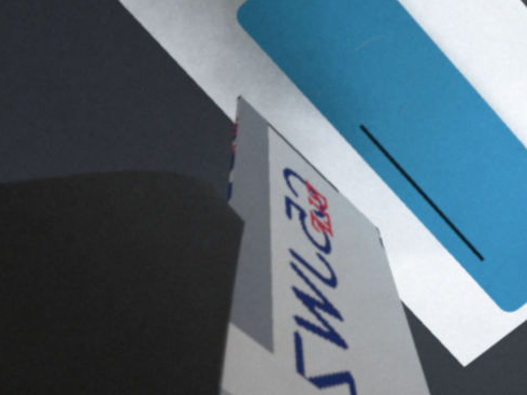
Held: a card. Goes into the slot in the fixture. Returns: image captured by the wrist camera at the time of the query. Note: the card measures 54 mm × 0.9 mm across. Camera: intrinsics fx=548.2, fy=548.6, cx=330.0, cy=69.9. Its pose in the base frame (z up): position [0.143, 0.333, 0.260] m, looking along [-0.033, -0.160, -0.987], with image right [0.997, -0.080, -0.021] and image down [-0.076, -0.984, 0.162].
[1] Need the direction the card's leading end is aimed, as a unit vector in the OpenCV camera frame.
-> [-0.12, -0.37, 0.92]

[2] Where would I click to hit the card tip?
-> (312, 167)

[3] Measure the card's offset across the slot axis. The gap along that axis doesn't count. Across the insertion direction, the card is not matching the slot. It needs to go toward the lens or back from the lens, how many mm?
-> Back from the lens, 18.3 mm.

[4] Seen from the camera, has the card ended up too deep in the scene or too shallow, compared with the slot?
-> Too shallow

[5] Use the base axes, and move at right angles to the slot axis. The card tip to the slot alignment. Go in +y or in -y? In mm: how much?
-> -y, 16.2 mm

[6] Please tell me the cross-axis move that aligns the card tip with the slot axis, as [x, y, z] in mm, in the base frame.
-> [29.5, -16.2, 0.0]

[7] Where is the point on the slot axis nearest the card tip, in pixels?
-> (432, 219)

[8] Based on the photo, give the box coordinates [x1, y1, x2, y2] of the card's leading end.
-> [241, 98, 375, 227]

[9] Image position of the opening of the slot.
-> (422, 194)

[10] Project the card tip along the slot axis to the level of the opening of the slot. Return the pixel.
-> (316, 147)

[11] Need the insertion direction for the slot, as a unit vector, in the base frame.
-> [0.00, 0.00, -1.00]

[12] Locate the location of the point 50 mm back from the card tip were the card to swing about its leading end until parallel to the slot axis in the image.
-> (296, 270)

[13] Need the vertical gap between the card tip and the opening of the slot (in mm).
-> 17.0 mm

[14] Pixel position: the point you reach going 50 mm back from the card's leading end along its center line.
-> (338, 324)

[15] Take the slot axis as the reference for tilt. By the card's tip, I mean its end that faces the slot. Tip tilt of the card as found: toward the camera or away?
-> As found, the tip is tilted 14° toward the camera.

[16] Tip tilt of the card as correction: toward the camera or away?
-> As correction, the tip should be tilted 14° away from the camera.

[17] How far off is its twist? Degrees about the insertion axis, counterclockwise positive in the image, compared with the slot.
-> -2

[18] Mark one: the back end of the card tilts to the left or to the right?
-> right
